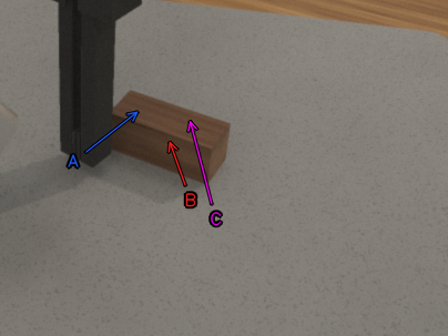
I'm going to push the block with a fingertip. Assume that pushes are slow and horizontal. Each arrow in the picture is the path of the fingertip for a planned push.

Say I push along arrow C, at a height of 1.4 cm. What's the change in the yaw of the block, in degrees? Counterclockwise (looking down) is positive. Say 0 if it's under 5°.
58

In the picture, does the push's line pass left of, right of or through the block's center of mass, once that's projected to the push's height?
Right of it

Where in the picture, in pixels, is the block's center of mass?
[167, 136]

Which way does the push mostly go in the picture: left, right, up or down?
up

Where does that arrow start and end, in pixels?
From [211, 204] to [190, 121]
